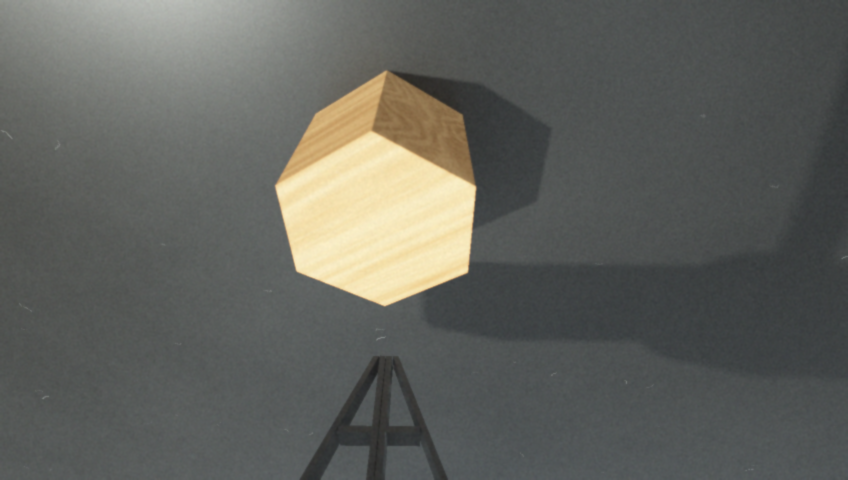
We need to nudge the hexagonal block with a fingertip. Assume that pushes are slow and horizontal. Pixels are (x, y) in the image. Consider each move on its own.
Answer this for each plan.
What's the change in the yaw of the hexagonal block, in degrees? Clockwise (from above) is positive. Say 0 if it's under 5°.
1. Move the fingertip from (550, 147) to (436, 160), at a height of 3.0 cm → -14
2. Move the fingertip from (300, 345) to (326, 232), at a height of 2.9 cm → 10
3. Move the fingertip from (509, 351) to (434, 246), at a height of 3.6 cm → -7
